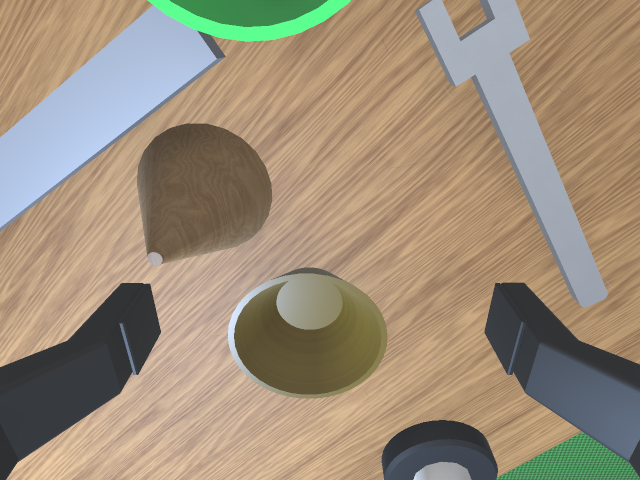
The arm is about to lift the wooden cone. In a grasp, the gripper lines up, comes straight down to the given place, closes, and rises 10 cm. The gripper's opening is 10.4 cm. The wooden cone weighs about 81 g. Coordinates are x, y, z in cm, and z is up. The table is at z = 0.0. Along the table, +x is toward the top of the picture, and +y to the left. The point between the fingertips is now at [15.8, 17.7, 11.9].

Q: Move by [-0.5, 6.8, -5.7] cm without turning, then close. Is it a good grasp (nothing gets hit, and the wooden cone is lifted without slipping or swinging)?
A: Yes

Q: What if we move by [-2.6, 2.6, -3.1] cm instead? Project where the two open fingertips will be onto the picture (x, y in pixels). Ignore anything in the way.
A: [132, 314] and [385, 314]
